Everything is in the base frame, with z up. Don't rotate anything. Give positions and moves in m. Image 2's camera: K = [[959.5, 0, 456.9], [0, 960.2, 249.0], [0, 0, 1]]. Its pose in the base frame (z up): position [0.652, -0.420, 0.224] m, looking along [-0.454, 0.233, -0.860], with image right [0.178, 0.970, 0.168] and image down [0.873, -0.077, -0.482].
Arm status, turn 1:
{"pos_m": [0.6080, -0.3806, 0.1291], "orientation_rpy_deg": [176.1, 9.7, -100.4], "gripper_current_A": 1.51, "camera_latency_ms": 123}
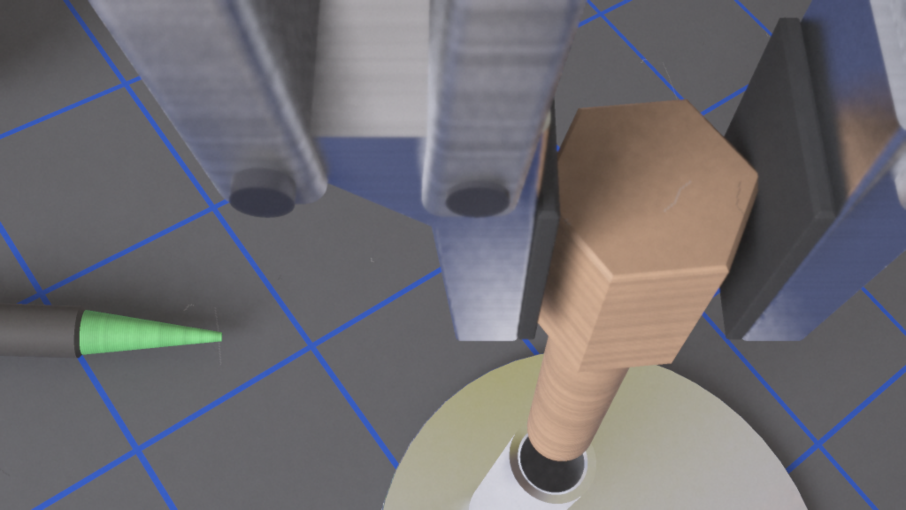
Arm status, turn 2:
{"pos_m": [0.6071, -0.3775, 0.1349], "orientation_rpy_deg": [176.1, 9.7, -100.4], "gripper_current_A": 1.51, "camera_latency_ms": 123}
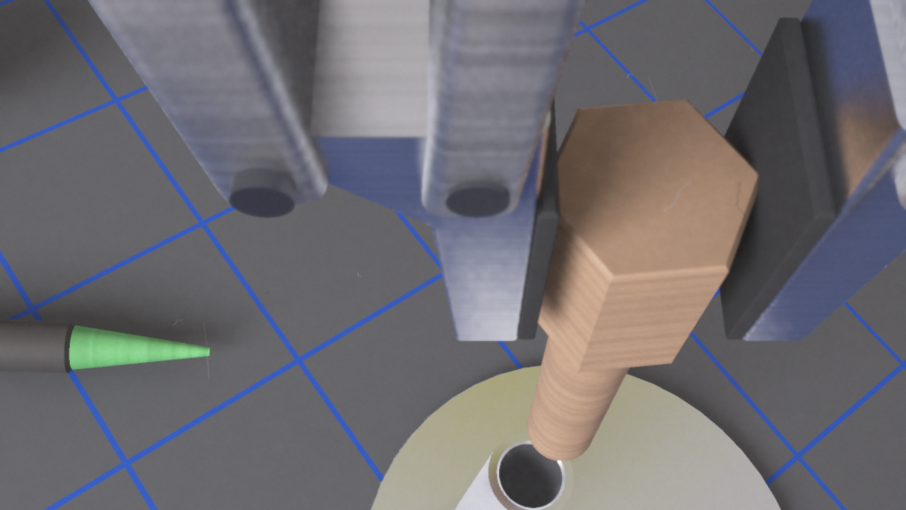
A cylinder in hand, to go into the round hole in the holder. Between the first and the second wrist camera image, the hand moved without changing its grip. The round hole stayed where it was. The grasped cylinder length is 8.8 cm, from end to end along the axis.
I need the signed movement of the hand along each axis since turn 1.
[-0.0009, 0.0031, 0.0058]
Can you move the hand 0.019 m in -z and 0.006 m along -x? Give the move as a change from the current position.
[-0.0060, 0.0000, -0.0190]
